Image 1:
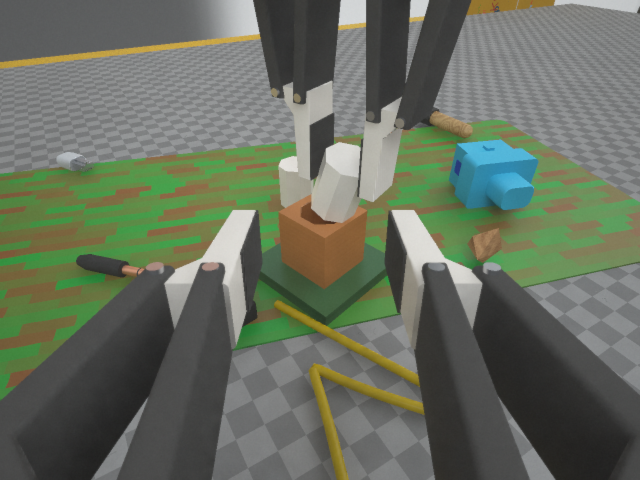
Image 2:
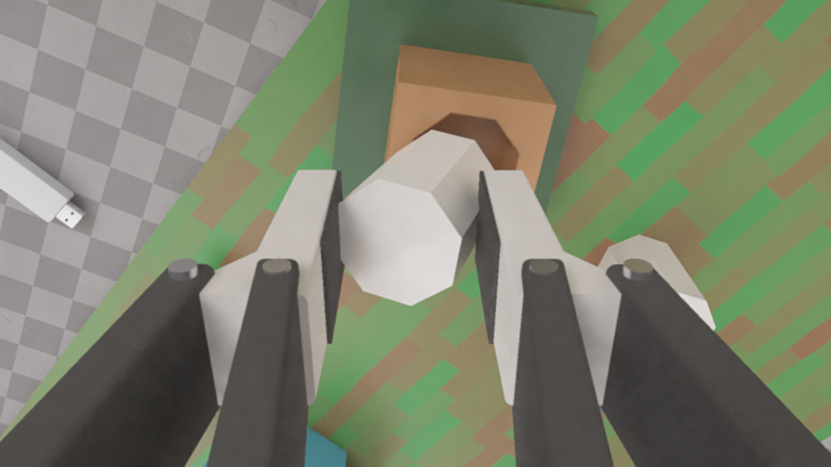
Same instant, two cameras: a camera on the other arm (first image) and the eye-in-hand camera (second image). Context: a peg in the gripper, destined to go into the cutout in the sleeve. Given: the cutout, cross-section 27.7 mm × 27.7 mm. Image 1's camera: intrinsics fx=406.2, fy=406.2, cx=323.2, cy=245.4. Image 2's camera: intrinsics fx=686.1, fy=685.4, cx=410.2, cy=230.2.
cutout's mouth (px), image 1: (323, 211)
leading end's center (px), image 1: (332, 205)
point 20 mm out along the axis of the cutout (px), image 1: (323, 183)
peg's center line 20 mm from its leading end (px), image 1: (341, 182)
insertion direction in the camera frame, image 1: [-0.01, 0.78, 0.62]
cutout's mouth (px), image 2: (463, 167)
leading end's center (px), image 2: (444, 184)
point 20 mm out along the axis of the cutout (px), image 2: (469, 199)
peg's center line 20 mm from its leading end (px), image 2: (420, 213)
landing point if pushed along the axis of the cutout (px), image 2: (443, 177)
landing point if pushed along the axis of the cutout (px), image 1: (332, 211)

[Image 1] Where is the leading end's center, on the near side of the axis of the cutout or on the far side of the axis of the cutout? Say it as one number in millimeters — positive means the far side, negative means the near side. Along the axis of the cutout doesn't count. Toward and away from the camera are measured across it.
-0.6

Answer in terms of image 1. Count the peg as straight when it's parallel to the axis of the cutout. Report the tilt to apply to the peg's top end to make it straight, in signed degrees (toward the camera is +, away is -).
-13°

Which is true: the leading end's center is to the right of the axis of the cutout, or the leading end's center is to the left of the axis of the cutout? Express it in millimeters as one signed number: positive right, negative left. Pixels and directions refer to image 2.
-5.6

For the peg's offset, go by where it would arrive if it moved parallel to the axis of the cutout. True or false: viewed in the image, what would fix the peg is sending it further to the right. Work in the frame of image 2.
True
